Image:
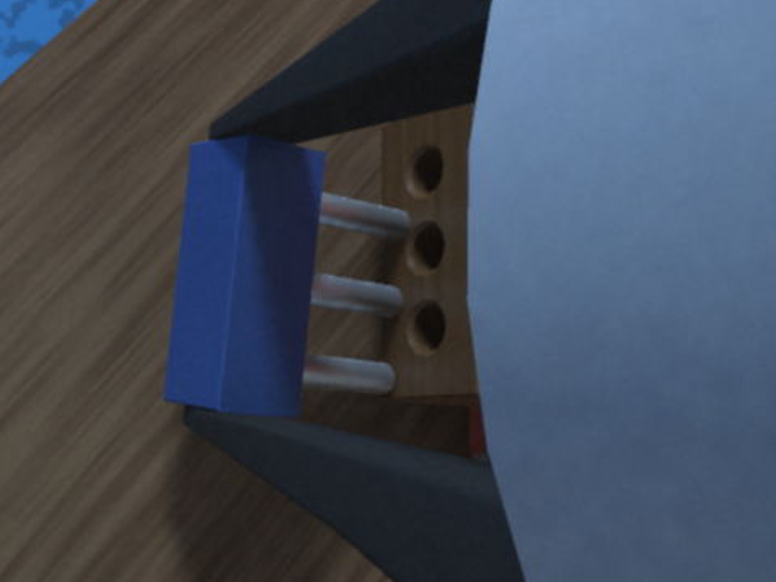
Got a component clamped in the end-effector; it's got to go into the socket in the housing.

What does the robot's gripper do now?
Tilt the component's rear end 8° away from the camera, pivoting on its leading end. Twist it 8° counterclockwise, as seen from its rear end. Shift the component 9 mm up in the image and 5 mm toward the camera. Then push it straight in.
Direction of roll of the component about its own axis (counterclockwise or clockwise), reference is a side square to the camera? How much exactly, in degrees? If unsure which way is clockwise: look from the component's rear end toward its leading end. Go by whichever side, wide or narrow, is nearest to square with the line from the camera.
counterclockwise, 6°
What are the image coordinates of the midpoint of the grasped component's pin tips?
x=390, y=301
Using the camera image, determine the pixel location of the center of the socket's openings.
x=424, y=248
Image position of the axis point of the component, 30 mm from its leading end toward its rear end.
x=239, y=277
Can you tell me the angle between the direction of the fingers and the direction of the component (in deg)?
79°
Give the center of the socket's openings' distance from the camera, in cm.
15.9 cm
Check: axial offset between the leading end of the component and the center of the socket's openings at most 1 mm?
yes
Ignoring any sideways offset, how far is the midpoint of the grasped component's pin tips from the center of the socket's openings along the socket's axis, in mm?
1 mm
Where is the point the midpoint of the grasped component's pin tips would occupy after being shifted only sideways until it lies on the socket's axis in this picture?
x=420, y=247
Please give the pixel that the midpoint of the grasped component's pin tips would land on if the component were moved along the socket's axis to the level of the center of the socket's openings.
x=394, y=302
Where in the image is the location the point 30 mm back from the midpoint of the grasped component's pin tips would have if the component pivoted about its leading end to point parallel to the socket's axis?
x=222, y=281
